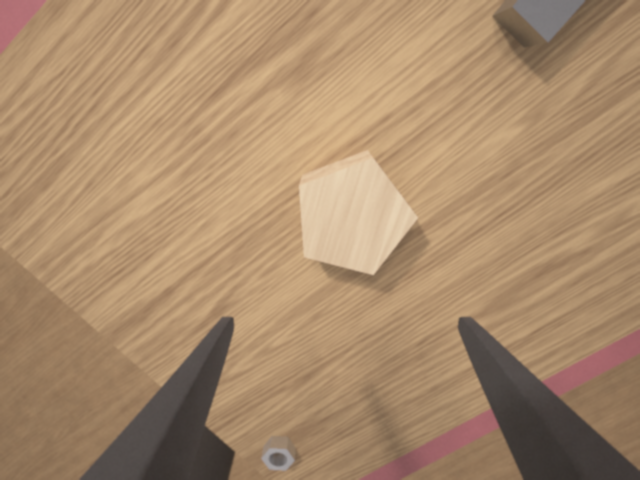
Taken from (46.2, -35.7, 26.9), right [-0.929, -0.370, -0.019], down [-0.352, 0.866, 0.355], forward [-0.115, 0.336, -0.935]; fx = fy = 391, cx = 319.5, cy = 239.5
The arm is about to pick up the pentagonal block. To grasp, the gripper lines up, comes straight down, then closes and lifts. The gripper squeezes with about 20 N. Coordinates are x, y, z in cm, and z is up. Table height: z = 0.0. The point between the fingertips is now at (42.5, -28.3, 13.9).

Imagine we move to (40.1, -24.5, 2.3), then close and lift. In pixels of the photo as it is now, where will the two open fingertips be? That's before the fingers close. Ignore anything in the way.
(287, 285) and (410, 285)

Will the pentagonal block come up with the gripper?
No

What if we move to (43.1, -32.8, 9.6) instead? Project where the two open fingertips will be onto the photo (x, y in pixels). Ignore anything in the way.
(271, 185) and (464, 184)

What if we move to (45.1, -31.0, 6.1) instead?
(234, 187) and (394, 186)

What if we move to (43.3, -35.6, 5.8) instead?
(296, 117) and (465, 115)

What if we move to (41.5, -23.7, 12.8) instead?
(229, 397) and (419, 398)

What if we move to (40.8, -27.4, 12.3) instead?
(273, 330) and (470, 330)

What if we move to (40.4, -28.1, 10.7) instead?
(289, 301) and (474, 301)

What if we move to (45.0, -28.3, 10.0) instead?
(201, 259) and (384, 258)

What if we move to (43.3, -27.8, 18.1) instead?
(166, 408) and (468, 410)
